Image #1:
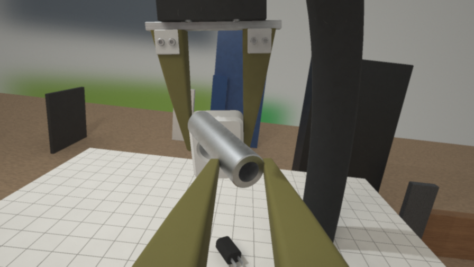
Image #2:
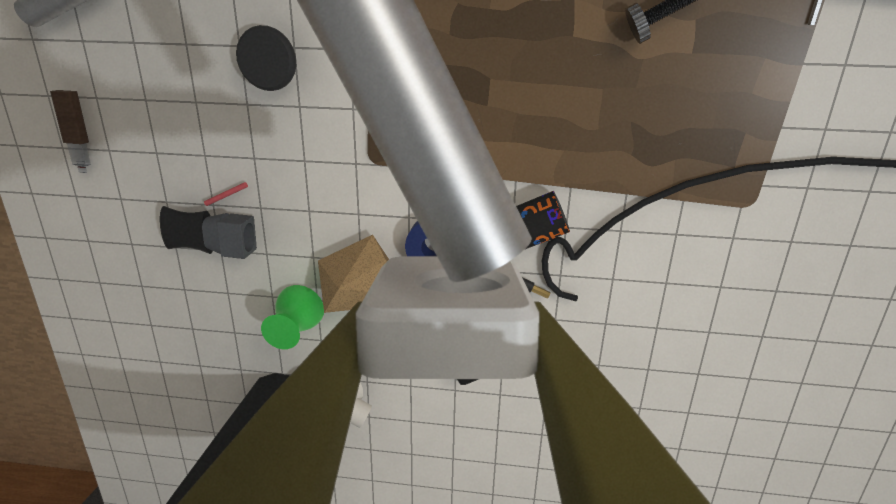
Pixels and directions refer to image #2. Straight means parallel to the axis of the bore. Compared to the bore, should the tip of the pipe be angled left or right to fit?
Left.

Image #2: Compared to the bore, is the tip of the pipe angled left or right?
Right.

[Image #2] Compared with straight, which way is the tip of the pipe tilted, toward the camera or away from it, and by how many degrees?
Away from the camera, 3.1°

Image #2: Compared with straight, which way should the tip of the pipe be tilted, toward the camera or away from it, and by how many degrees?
Toward the camera, 3.1°

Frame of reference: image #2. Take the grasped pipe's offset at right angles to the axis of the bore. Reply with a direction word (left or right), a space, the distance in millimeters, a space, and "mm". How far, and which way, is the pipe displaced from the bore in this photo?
right 6.6 mm

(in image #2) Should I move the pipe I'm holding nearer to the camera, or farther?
I should move it farther.
